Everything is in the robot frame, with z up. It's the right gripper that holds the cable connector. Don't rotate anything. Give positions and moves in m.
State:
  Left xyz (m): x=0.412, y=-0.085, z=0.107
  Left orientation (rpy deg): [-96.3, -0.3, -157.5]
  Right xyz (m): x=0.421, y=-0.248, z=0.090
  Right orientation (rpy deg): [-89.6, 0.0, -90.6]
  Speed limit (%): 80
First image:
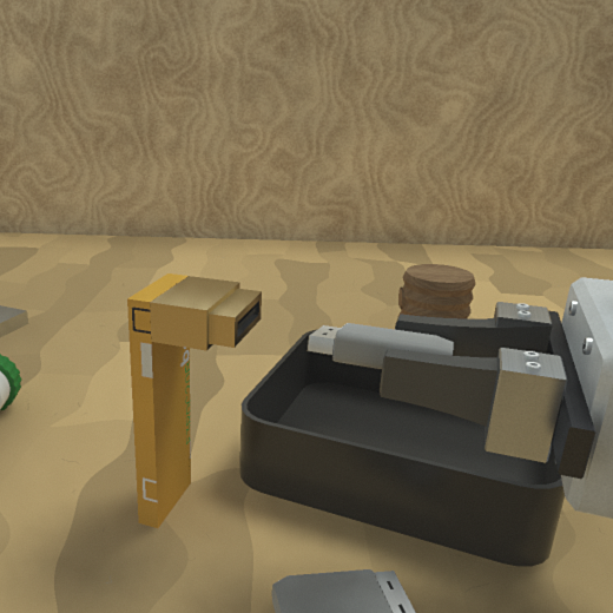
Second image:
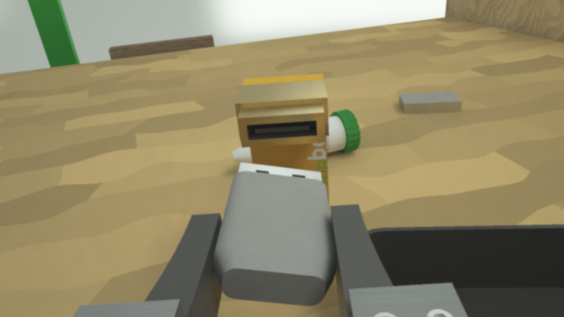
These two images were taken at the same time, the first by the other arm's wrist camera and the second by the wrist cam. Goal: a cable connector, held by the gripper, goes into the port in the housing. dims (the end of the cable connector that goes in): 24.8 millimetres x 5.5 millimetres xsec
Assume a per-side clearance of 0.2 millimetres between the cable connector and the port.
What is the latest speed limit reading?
80%
